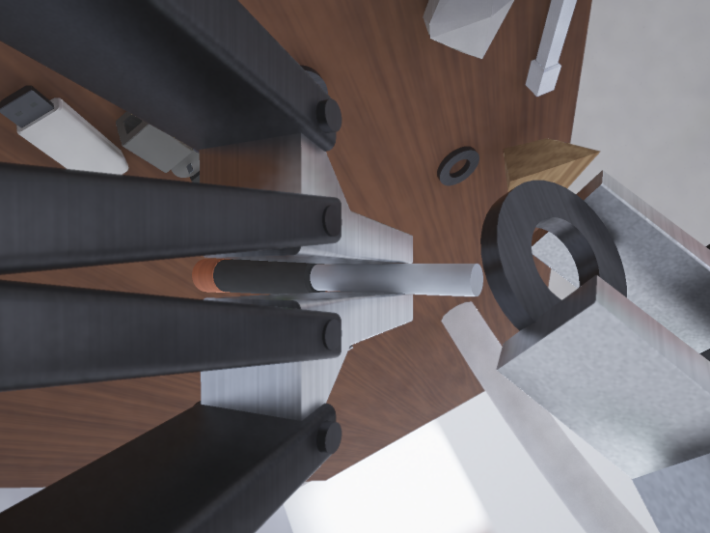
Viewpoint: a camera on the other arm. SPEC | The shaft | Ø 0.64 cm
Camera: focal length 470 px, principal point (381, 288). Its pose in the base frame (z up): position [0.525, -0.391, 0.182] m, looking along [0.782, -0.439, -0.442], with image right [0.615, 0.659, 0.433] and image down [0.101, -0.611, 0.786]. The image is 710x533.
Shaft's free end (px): (476, 280)
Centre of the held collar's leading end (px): (547, 268)
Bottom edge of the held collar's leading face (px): (569, 352)
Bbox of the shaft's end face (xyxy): [470, 263, 483, 296]
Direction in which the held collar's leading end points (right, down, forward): [-0.46, 0.30, 0.83]
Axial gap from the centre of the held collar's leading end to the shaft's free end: 13.6 mm
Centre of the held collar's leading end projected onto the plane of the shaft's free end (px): (474, 268)
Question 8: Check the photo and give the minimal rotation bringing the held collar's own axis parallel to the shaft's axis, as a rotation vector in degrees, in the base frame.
[17, 17, -23]
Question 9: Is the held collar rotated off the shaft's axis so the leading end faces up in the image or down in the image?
Down
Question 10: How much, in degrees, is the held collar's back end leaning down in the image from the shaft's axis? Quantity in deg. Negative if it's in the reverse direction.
-20
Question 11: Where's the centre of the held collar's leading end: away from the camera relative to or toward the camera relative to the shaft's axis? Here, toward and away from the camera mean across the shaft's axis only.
Toward
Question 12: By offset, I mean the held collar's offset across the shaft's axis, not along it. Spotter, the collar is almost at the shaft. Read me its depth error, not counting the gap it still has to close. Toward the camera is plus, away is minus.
+1.3 mm
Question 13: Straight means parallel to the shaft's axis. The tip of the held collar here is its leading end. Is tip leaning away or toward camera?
away
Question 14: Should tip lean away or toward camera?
toward
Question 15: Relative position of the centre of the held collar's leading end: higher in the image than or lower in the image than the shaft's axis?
Higher
